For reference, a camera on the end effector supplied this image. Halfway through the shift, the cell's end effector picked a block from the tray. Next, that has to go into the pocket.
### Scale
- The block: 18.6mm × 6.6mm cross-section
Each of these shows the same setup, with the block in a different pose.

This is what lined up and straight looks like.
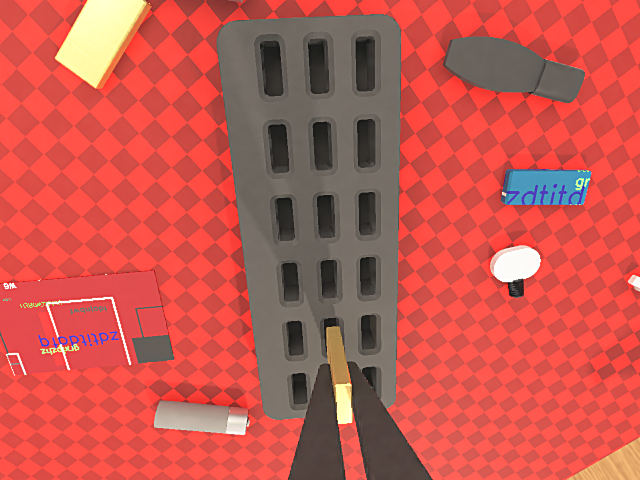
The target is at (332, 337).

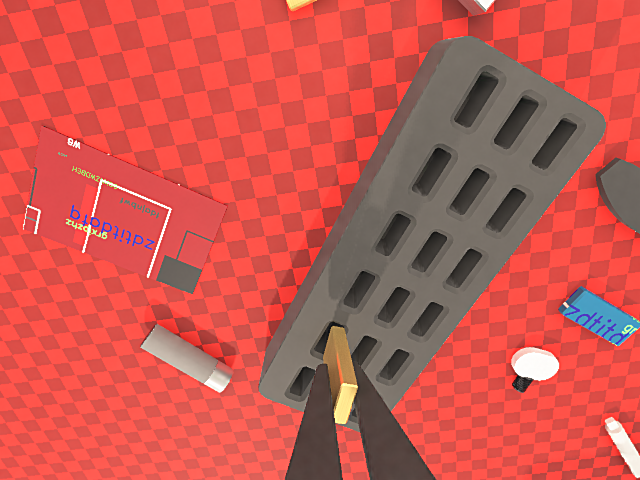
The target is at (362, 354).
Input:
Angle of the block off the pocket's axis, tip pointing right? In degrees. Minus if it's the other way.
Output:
-4.7
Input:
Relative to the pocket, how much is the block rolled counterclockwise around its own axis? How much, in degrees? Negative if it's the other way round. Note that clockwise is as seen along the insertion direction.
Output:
12.8
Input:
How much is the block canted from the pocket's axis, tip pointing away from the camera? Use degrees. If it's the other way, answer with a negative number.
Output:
4.4
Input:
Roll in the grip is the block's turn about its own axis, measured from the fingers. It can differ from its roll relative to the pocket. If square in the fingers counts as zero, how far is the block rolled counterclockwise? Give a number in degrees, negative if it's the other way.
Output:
-16.2
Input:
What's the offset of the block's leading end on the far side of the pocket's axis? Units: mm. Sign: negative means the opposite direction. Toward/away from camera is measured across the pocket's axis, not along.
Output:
-9.0
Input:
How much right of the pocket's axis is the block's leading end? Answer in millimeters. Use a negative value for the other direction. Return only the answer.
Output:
-13.2
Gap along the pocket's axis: 1.1 mm

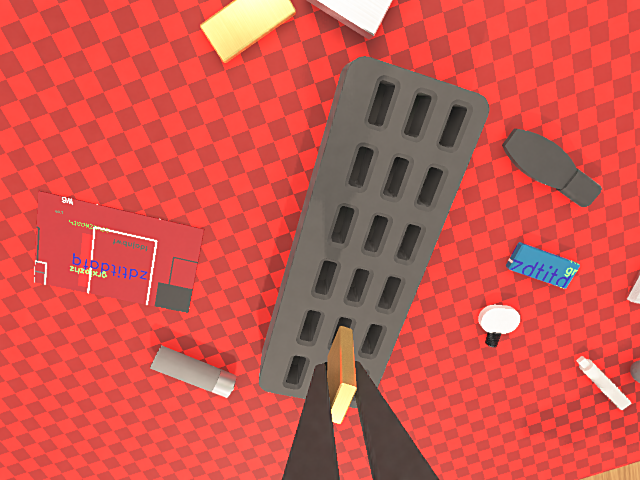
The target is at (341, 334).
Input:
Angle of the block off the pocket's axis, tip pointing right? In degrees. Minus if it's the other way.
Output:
5.6
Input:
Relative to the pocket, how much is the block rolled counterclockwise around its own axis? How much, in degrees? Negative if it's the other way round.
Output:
-2.3
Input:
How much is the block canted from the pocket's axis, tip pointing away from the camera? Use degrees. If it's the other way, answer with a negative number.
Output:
1.4
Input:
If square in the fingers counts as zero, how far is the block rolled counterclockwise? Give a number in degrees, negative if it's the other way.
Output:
-21.5
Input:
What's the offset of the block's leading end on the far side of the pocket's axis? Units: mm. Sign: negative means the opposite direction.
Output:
-14.9
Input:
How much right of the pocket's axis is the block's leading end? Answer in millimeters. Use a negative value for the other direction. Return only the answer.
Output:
-1.7
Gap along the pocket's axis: 28.9 mm

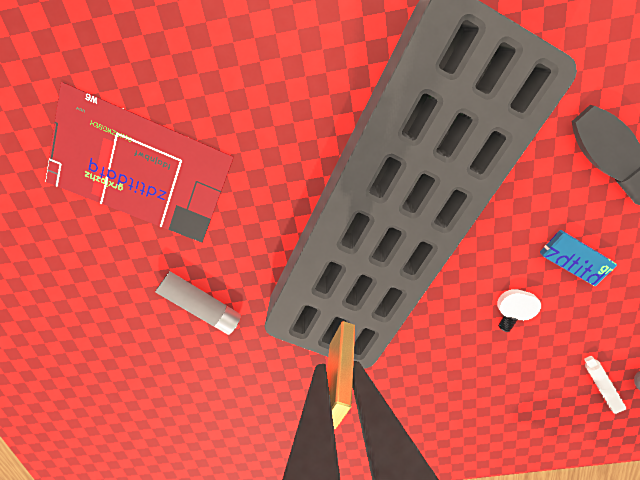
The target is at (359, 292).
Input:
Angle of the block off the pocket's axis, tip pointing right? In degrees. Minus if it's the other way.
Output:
6.9
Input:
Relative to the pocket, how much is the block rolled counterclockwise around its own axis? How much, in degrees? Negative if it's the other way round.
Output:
6.7
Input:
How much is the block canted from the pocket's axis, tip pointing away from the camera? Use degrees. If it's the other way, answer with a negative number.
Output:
-9.1
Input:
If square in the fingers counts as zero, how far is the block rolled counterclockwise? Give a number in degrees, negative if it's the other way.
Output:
-20.0
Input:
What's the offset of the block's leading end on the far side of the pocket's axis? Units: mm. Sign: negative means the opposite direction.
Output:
2.1
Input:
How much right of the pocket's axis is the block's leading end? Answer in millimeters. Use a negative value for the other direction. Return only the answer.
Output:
-10.6
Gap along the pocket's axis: 30.1 mm

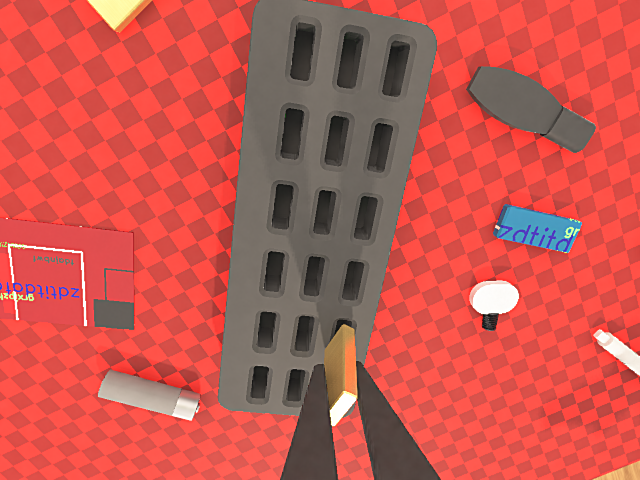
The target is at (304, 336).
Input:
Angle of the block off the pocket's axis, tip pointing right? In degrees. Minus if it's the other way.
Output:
7.1
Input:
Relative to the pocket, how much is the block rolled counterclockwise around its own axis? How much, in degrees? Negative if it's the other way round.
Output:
-19.2
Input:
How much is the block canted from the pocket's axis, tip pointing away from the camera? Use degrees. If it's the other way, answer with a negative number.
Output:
-5.5
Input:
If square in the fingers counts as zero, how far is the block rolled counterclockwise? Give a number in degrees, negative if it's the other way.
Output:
-30.9
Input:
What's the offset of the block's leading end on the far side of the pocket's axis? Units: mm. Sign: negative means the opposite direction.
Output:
3.1
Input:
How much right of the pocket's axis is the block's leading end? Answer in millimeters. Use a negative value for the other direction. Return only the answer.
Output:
16.1
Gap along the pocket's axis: 2.0 mm

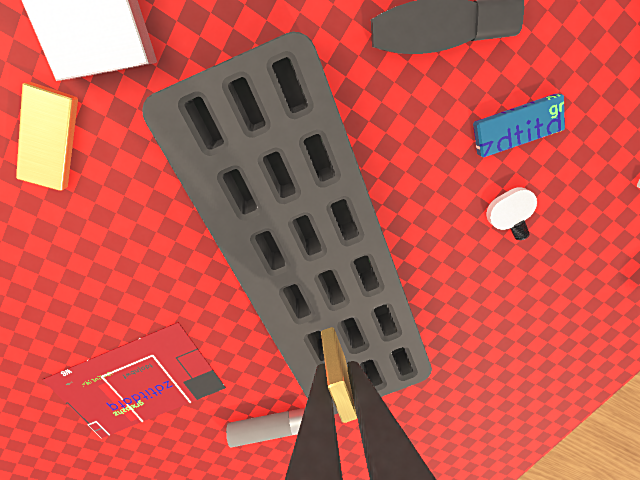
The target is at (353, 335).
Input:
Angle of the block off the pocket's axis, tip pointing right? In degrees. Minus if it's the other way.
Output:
0.5
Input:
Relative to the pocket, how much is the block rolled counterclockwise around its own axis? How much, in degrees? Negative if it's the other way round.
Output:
-3.6
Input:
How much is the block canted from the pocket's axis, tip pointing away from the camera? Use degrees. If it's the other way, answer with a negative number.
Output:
7.8
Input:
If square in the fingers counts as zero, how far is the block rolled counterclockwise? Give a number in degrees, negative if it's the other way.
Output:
15.8
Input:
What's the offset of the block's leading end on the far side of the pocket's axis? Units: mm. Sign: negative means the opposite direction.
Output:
-7.6
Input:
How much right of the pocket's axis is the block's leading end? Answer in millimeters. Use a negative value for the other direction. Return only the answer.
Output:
-10.8
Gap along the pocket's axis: 11.8 mm

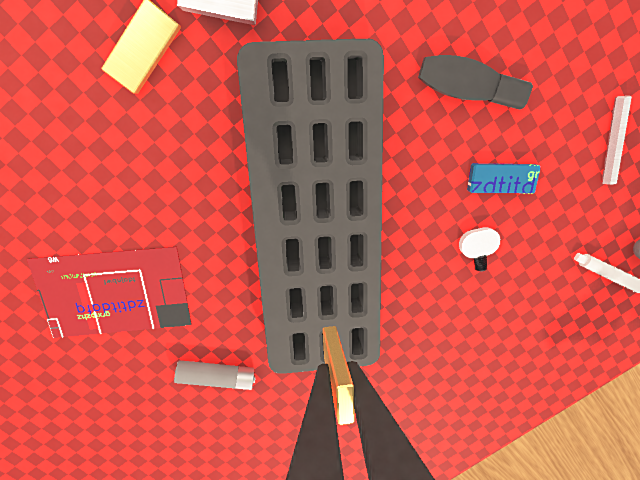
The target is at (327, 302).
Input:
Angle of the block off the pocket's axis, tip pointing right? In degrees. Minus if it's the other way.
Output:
-1.8
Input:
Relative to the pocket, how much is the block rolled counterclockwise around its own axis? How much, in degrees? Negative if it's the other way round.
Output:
0.6
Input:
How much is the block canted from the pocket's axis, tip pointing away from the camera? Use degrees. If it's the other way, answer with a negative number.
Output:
-0.9
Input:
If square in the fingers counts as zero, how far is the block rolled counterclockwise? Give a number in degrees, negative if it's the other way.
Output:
0.0
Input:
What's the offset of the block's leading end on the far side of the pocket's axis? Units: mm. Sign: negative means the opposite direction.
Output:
-3.9
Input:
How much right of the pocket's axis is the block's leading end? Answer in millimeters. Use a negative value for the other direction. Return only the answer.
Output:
-2.9
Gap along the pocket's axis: 45.8 mm

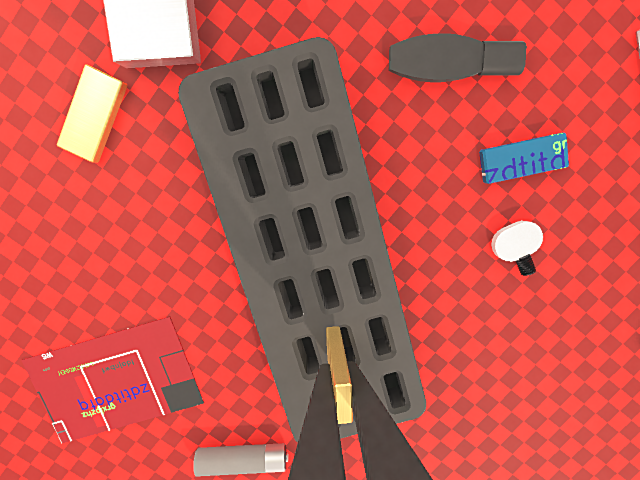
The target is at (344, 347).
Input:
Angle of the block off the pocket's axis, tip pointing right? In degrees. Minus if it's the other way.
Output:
-1.8
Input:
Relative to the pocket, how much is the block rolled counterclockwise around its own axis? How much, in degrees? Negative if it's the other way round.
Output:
-12.5
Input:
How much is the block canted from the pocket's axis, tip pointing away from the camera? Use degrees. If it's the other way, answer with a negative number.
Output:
-9.0
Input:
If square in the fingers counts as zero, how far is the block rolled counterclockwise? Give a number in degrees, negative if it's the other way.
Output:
0.0
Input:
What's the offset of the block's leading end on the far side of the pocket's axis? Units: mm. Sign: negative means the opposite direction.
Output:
-4.6
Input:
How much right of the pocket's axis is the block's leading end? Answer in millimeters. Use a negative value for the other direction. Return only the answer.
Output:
-4.9
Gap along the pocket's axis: 3.0 mm
